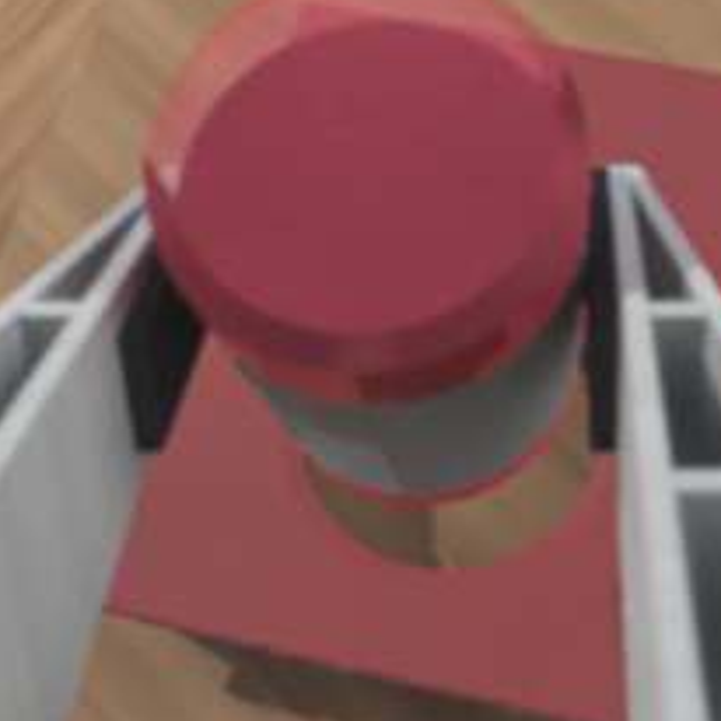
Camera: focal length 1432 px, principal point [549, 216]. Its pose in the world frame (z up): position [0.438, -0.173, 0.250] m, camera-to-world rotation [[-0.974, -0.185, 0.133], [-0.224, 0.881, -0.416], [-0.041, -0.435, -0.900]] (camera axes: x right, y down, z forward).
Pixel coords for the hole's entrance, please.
[450, 413]
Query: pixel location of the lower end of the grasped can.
[427, 358]
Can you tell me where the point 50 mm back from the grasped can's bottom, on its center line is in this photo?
[365, 149]
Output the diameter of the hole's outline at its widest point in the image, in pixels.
308 px
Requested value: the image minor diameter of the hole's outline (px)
290 px
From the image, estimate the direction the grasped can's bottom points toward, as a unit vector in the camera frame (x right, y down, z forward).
[0.00, 0.37, 0.93]
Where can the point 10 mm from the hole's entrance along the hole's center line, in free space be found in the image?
[441, 385]
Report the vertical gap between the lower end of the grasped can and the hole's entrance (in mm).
31 mm
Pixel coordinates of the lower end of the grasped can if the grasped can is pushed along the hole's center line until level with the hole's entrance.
[457, 448]
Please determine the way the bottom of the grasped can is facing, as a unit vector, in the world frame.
[0.05, -0.07, -1.00]
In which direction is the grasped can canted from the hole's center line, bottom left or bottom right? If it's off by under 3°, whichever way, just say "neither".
neither
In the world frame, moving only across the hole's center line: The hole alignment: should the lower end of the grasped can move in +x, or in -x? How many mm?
+x, 2 mm
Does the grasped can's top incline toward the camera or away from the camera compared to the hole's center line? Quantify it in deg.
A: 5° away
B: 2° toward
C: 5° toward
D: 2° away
C
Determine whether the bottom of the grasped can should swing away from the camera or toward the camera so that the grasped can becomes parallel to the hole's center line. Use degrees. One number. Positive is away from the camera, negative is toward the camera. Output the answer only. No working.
-5
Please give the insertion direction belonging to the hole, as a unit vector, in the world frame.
[0.00, 0.00, -1.00]
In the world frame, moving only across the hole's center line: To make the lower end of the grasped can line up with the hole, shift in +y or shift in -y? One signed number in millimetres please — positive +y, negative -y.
-4
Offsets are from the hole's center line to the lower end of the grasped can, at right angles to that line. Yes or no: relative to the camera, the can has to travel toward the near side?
No
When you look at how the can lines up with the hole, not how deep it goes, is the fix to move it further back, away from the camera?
Yes
